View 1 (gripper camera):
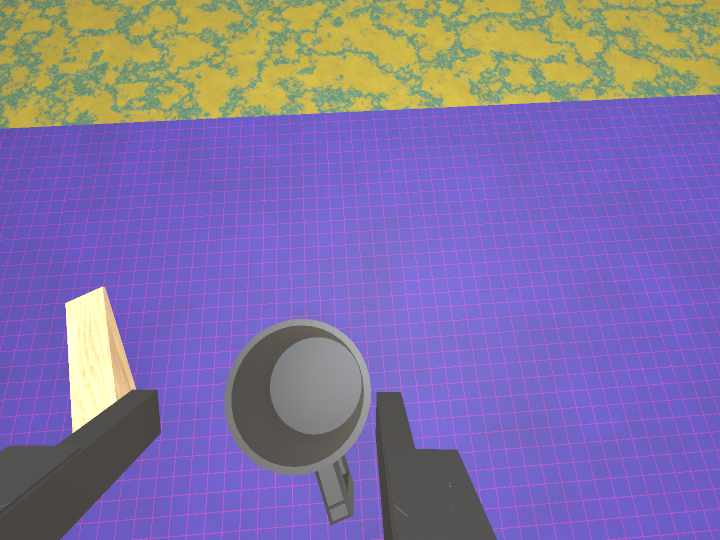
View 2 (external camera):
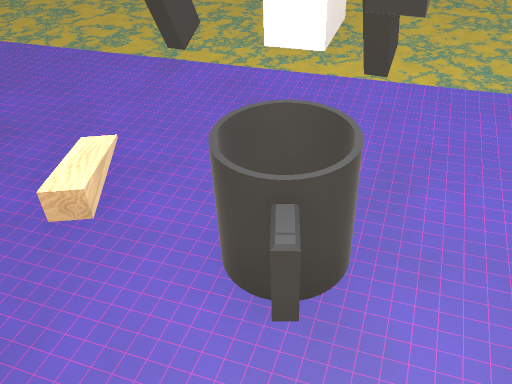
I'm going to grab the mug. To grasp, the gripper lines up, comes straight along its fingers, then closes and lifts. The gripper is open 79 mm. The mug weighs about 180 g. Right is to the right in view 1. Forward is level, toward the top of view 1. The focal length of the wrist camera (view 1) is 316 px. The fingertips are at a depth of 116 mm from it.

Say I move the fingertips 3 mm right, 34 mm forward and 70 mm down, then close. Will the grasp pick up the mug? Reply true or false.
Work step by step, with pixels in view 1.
Open fingertips: [244, 334] and [374, 336]
Their height above the table: 52 mm
Way in: clear.
The fingers overlap it by 32 mm from their tips.
Width at the pads: 70 mm
Once gripped, the pads press on it about 20° from head-on.
Weight: about 180 g
Center of mass: [313, 395]
The pads can hold that.
Answer: true

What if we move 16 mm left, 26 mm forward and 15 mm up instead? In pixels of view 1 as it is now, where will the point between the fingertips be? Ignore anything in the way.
[217, 335]

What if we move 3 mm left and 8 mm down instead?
[265, 409]

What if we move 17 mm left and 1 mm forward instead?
[222, 407]

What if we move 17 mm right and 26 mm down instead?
[321, 403]

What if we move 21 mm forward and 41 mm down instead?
[293, 356]

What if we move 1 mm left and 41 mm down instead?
[288, 400]

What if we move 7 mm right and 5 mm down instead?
[289, 410]

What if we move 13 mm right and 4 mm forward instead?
[305, 401]
